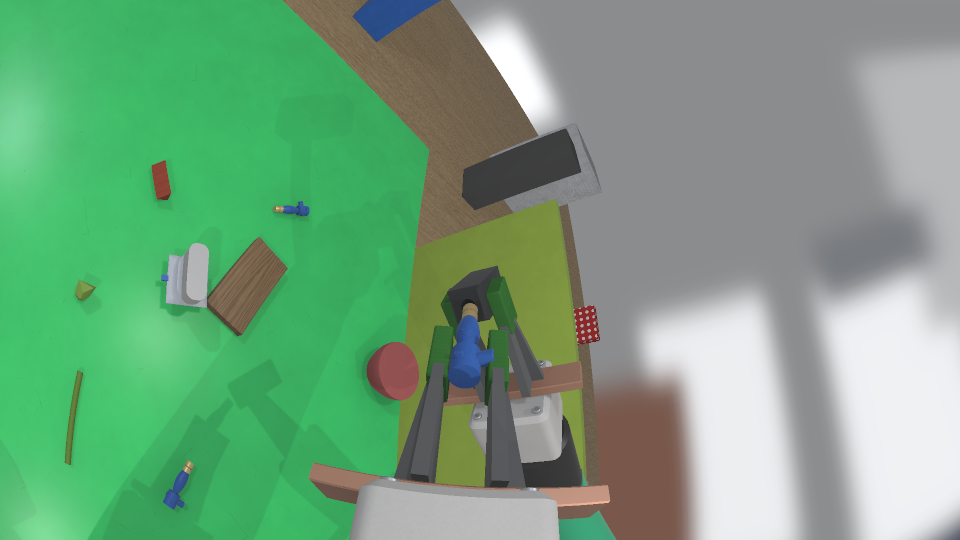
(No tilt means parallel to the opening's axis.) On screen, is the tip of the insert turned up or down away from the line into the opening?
up
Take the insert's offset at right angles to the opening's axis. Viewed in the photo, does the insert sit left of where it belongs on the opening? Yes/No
No
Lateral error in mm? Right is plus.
1.7 mm
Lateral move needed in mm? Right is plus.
-1.7 mm
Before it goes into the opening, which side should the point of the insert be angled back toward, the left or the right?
It should be angled back toward the right.
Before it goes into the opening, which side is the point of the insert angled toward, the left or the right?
It's angled toward the left.
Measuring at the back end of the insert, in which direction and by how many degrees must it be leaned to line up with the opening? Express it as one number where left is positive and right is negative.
+13°
